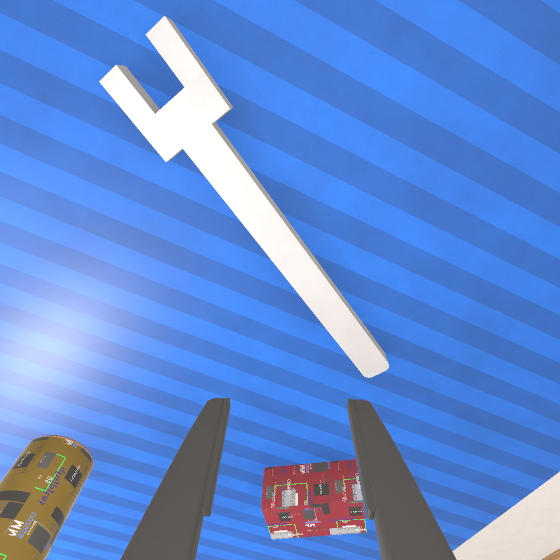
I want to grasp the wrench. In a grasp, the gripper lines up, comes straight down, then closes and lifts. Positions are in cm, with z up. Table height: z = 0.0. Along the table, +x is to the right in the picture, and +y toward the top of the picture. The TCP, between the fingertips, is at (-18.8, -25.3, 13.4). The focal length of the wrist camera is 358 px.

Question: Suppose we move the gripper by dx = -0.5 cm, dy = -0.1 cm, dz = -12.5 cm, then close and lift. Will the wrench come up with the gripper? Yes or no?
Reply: No

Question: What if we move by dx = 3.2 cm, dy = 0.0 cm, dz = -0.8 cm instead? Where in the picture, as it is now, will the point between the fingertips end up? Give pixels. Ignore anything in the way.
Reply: (368, 389)

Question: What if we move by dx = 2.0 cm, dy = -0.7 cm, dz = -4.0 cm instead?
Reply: (328, 349)

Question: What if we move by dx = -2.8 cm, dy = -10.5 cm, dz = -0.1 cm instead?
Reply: (232, 543)

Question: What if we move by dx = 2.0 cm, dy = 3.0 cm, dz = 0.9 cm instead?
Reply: (351, 358)
